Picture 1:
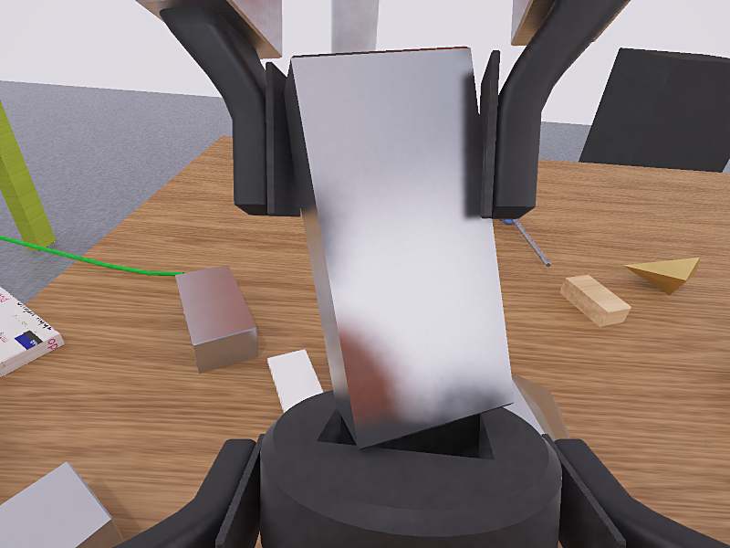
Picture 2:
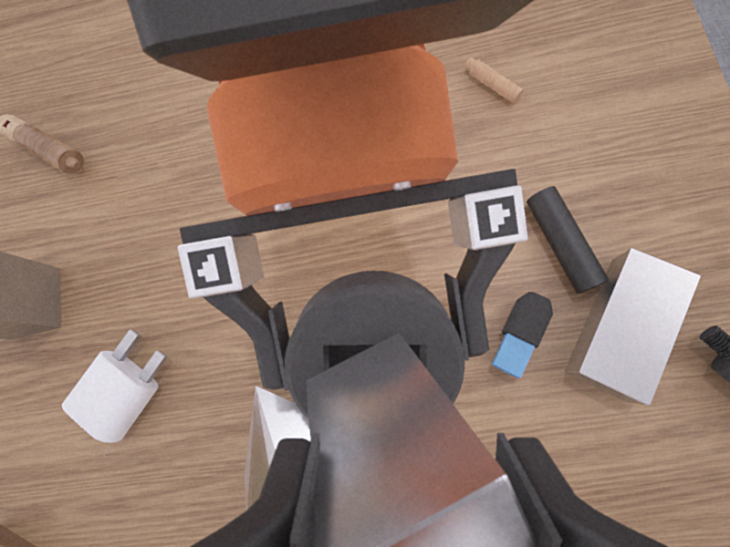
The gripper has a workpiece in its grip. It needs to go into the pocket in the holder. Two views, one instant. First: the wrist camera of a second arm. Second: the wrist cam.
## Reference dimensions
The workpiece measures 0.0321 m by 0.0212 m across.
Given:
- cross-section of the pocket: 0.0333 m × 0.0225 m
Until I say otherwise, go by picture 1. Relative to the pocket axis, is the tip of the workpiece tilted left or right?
right

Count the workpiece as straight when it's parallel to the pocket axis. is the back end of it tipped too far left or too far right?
left

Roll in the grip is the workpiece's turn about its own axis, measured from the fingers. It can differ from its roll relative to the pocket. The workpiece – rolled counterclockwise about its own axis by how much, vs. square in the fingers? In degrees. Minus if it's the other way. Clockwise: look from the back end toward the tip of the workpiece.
25

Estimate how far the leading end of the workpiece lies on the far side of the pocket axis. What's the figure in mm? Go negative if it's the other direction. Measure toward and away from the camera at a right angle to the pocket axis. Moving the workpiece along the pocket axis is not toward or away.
0

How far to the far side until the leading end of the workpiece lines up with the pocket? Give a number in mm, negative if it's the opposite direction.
0

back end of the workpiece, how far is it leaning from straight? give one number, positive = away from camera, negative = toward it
-5°

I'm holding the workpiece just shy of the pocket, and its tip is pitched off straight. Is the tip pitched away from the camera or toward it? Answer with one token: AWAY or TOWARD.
AWAY

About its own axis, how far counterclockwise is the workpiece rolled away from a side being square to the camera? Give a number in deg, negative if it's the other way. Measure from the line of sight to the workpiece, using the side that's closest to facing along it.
19

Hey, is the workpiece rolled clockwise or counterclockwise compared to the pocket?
counterclockwise

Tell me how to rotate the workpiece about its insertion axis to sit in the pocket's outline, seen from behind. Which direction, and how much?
Clockwise, 25 degrees
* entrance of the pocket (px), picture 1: (406, 425)
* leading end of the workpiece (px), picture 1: (419, 405)
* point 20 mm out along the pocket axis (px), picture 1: (409, 332)
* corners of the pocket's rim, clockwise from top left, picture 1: (341, 399), (480, 411), (494, 460), (316, 441)
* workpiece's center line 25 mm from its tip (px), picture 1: (401, 291)
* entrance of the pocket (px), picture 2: (375, 376)
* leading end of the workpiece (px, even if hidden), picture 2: (367, 383)
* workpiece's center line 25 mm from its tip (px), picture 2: (383, 426)
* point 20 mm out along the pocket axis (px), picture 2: (376, 412)
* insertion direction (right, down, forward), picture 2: [0.01, -0.27, 0.96]
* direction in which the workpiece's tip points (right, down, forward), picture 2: [-0.17, -0.19, 0.97]
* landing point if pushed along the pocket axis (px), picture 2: (367, 376)
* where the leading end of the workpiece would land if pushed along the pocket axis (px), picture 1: (418, 426)
